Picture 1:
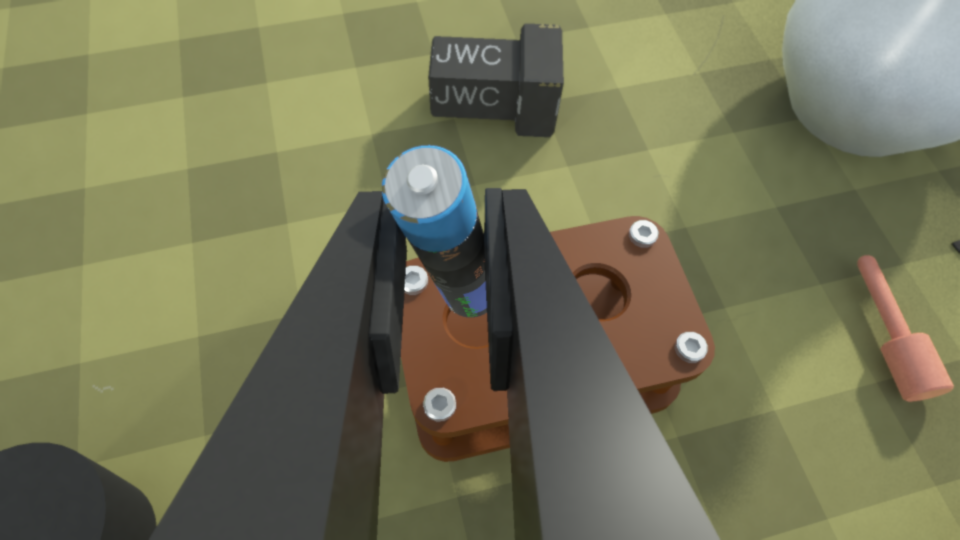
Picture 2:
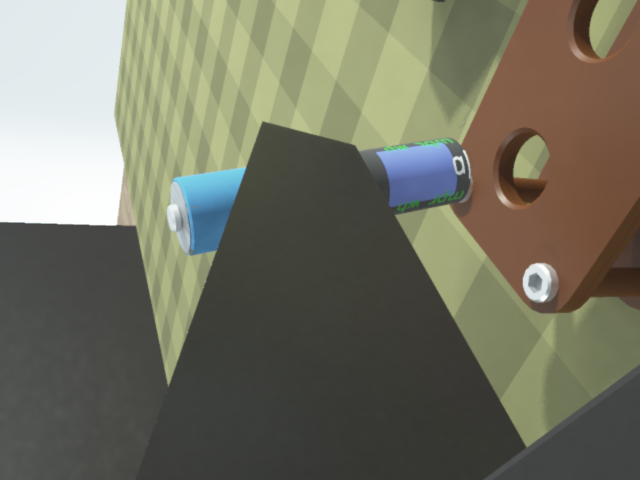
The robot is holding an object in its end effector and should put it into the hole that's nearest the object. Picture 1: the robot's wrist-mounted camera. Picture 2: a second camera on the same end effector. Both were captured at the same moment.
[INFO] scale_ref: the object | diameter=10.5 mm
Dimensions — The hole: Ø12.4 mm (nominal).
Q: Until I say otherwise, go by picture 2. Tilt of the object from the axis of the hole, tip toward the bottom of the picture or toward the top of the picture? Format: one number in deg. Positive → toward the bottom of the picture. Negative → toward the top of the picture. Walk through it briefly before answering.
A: Tip at [451, 170]
30 mm back along its center line: [277, 200]
If it were straight, that would be at [276, 155]
The difference has a component of 44.6 px toward the bottom of the picture
At about 7.15 px/mm, that's 44.6 / 7.15 = 6.2 mm
Its back end leans asin(6.2 / 30) = 12° that way, so its tip points toward the top of the picture
Final answer: -12

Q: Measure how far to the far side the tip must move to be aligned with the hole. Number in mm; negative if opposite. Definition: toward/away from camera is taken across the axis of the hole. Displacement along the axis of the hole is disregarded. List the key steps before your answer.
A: Picture 2: tip at [451, 170], hole at [519, 168]
Picture 1: tip at [471, 290], hole at [476, 317]
Let g be the gap along the axis, d the offset away from picture 2's camera, and s the offset downward in picture 2
s ≈ 1.2 mm
In picture 2 it looks 10.3 mm out along the axis: 0.74 g + 0.67 d = 10.3
In picture 1 it looks -1.0 mm across the axis (right is positive): -0.71 d - 0.7 s = -1.0
Solving: g = 13.7 mm, d = 0.2 mm
Final answer: -0.2
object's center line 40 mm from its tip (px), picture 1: [429, 196]
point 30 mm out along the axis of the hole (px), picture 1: [479, 243]
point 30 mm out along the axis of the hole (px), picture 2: [363, 154]
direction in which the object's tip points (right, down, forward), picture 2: [0.90, -0.18, 0.40]
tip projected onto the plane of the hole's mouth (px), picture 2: [518, 175]
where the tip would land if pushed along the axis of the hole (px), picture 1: [471, 320]
